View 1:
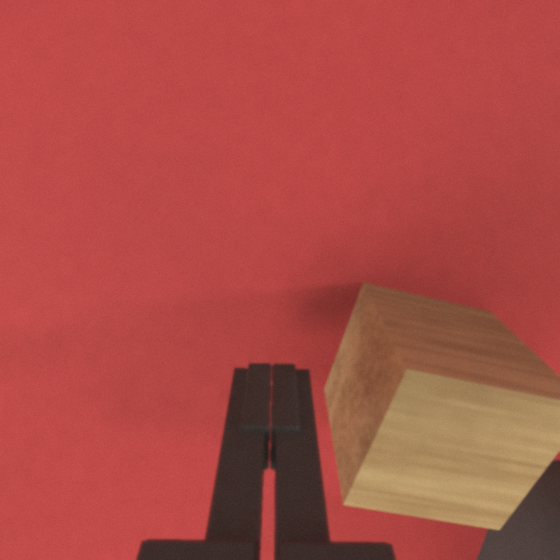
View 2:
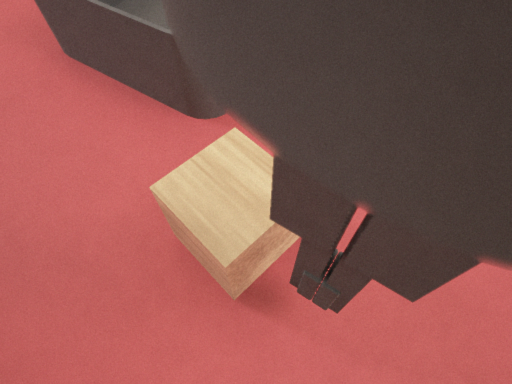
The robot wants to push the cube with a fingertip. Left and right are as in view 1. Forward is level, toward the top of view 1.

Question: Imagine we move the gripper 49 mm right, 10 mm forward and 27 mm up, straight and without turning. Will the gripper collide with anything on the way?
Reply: Yes.
